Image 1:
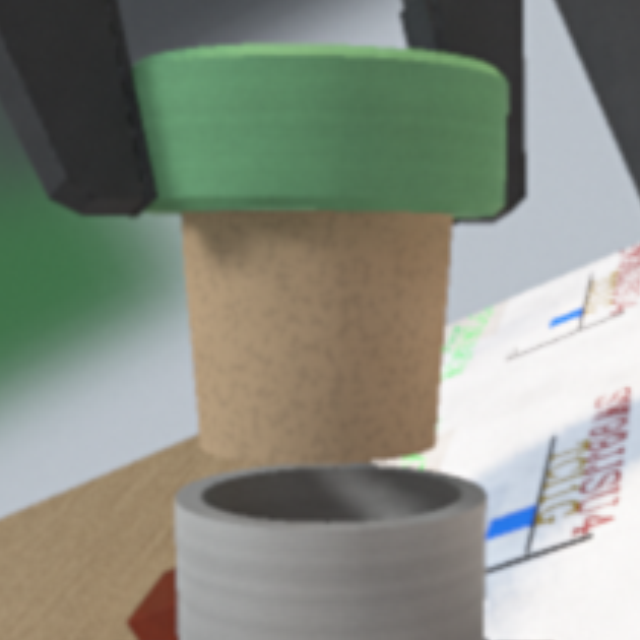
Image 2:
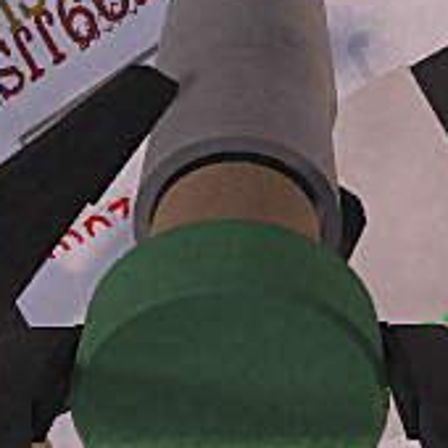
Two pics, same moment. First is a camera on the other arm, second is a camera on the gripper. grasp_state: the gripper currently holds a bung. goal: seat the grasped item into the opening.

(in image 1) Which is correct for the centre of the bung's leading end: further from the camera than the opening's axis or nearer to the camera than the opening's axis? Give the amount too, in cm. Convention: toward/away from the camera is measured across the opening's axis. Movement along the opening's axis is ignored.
Further, 0.2 cm

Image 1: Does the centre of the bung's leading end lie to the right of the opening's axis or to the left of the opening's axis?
Left
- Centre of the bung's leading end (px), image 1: (319, 443)
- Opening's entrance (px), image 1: (332, 492)
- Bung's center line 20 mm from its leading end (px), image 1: (318, 241)
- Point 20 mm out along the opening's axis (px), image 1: (330, 290)
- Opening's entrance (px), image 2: (237, 227)
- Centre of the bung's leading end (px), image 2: (235, 233)
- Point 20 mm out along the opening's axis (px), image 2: (233, 313)
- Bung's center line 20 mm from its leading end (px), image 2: (232, 323)
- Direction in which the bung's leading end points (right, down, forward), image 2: [-0.01, -0.48, 0.88]
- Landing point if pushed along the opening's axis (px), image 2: (236, 215)
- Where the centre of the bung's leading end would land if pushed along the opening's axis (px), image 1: (319, 488)
